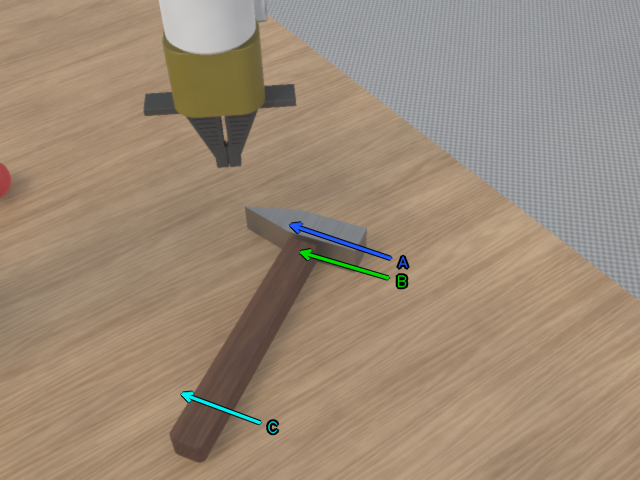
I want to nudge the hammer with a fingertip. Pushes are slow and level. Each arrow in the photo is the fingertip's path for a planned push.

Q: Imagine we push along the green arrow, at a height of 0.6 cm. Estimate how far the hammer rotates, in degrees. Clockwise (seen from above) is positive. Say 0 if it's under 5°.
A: 0
